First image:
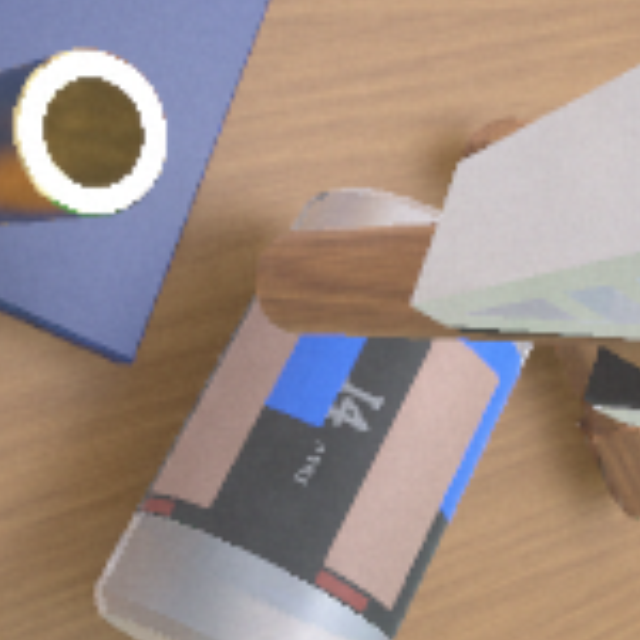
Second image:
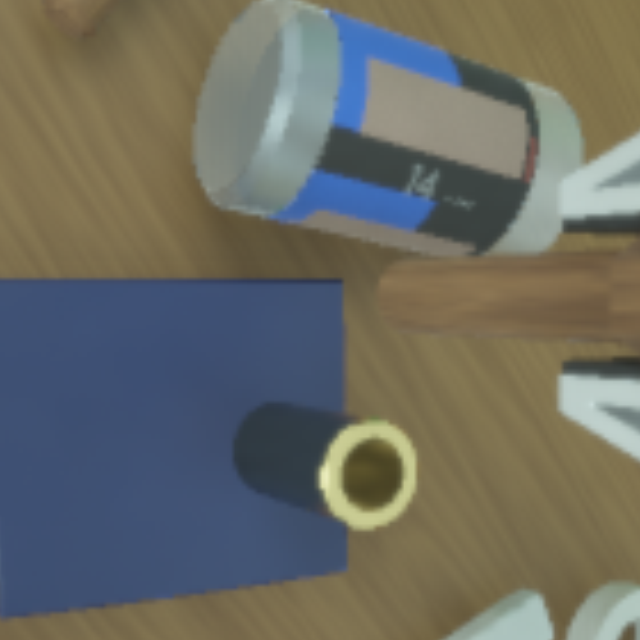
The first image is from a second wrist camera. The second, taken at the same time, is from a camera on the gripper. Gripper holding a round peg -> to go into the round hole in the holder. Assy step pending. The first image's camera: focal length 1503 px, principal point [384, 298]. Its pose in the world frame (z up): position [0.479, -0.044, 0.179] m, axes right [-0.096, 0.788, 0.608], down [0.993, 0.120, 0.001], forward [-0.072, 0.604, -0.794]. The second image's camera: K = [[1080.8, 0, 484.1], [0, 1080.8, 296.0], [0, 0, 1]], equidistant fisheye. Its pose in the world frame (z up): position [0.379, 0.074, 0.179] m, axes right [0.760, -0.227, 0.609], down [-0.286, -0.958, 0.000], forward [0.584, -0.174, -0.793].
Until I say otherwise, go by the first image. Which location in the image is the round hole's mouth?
[94, 132]
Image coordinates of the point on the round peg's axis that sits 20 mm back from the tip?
[402, 281]
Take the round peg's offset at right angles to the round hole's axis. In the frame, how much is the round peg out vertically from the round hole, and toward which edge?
17.7 mm, toward the bottom edge
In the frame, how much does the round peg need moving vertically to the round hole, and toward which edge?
17.7 mm, toward the top edge
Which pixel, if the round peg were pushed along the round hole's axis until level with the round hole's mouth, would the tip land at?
[283, 282]
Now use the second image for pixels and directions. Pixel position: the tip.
[403, 296]
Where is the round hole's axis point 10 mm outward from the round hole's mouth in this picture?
[408, 484]
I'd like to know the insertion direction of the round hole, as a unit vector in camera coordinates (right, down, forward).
[-0.61, 0.00, 0.79]
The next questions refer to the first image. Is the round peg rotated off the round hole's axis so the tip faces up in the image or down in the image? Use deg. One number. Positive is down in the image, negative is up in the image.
0
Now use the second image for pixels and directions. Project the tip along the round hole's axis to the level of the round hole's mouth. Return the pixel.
[397, 296]
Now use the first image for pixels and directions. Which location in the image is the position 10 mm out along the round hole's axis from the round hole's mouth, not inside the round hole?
[141, 123]
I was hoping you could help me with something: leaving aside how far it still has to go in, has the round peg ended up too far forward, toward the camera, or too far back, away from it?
back
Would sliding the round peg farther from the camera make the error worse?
Yes
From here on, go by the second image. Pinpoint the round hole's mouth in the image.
[372, 474]
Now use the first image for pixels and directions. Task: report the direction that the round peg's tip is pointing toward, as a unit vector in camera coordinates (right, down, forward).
[-0.61, 0.00, 0.79]
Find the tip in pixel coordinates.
[290, 282]
